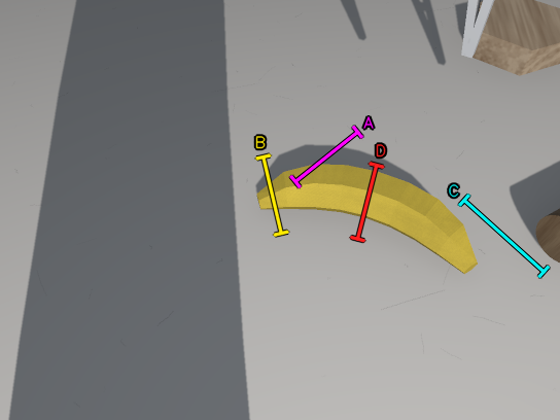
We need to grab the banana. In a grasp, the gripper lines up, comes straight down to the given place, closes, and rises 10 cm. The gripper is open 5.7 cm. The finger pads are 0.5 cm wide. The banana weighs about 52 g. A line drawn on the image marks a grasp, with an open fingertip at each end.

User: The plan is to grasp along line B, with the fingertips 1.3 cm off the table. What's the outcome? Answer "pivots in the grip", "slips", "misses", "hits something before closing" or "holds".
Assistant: slips
